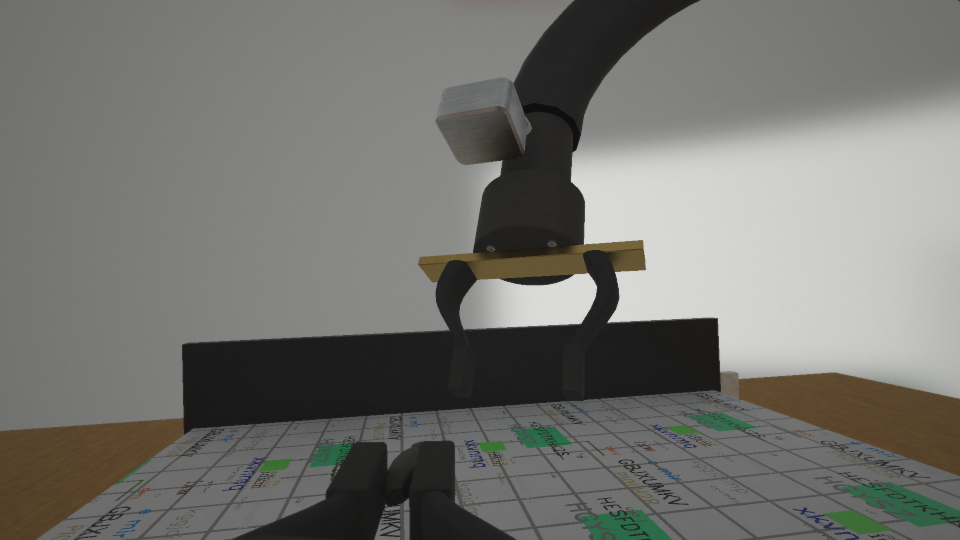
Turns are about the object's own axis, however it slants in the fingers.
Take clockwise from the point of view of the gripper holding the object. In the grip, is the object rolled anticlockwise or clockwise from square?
anticlockwise

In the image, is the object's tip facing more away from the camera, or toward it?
away

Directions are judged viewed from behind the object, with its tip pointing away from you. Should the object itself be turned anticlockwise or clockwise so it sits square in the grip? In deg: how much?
clockwise, 17°
